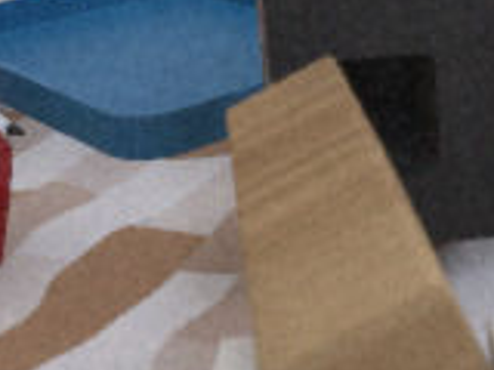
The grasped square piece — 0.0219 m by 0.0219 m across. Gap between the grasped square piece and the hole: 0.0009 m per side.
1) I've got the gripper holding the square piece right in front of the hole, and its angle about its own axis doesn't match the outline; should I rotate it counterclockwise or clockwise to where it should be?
Rotate it 23.4° clockwise.
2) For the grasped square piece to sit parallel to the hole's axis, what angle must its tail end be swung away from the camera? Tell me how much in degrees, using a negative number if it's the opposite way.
+2.9
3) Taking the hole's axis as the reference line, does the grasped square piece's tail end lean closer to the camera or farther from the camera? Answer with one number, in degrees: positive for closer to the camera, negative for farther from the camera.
+2.9
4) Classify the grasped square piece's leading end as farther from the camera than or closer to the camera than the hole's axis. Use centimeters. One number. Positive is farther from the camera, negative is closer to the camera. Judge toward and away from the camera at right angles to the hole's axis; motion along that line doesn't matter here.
-0.4
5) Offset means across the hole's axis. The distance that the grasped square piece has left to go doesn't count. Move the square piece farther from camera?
Yes
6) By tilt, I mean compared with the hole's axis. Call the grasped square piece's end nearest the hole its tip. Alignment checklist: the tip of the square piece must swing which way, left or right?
right
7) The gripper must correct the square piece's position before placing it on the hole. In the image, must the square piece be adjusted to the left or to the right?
To the right
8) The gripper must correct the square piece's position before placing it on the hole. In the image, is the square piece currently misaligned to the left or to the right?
To the left
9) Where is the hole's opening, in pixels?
[375, 118]
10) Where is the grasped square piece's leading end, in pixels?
[306, 133]
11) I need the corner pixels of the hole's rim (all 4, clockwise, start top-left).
[307, 64], [435, 52], [440, 169], [316, 183]
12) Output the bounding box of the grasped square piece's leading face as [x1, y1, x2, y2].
[222, 53, 386, 210]
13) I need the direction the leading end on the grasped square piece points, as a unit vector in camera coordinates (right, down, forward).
[-0.20, -0.27, 0.94]
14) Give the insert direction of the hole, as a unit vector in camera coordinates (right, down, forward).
[-0.18, -0.32, 0.93]
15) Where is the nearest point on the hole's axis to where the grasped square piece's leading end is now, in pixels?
[380, 130]
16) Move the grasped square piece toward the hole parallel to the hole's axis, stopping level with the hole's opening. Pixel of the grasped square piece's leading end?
[303, 121]
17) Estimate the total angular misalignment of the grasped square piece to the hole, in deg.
3.3
